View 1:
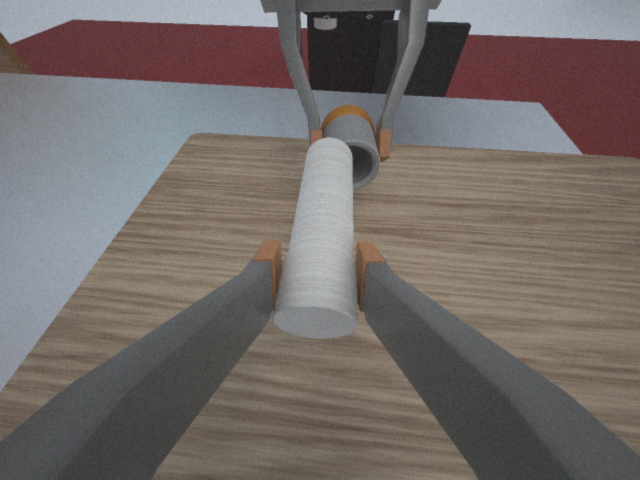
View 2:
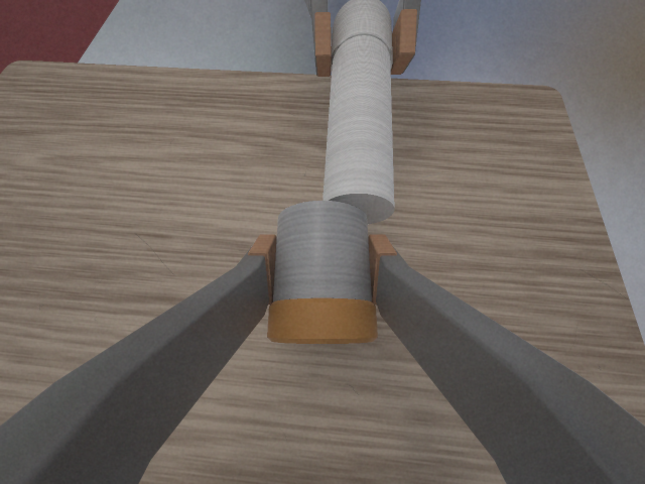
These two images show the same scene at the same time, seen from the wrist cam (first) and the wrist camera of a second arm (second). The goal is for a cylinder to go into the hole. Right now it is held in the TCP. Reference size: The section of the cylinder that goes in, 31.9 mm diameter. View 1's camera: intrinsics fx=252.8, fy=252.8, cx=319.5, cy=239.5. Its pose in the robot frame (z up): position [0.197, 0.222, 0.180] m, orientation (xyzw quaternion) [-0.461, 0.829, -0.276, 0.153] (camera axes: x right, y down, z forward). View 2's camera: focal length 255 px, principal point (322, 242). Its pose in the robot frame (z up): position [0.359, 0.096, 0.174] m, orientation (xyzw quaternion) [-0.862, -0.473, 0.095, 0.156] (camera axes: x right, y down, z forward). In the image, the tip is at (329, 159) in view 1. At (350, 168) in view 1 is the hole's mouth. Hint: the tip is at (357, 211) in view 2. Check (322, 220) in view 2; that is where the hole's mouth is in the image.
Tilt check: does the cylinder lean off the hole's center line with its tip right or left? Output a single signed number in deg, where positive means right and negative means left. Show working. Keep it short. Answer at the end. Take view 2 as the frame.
Tip at (357, 211)
50 mm back along its center line: (359, 121)
If it were straight, that would be at (353, 121)
The difference has a component of 6.2 px right
At about 1.98 px/mm, that's 6.2 / 1.98 = 3.1 mm
Its back end leans asin(3.1 / 50) = 4° that way, so its tip points left
Answer: -4
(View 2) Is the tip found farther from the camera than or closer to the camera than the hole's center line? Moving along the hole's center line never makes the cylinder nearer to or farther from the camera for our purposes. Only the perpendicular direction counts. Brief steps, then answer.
View 2: tip at (357, 211), hole at (322, 220)
View 1: tip at (329, 159), hole at (350, 168)
Let g be the gap along the axis, d the offset away from view 2's camera, and s the offset to the right in view 2
s ≈ 16.3 mm
In view 2 it looks 4.3 mm out along the axis: 0.92 g - 0.39 d + 0.03 s = 4.3
In view 1 it looks -8.1 mm out along the axis: 0.57 g + 0.79 d - 0.2 s = -8.1
Solving: g = 1.2 mm, d = -7.0 mm
Answer: closer
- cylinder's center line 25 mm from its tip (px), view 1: (327, 181)
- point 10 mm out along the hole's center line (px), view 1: (351, 176)
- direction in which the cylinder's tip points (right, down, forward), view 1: [0.07, -0.77, 0.63]
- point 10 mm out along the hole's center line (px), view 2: (322, 201)
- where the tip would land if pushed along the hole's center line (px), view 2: (357, 213)
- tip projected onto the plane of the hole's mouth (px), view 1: (329, 158)
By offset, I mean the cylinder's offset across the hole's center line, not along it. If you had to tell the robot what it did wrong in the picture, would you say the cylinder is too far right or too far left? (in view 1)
I'd say it's too far left.
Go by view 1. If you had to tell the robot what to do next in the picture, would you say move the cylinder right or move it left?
I'd say move it right.
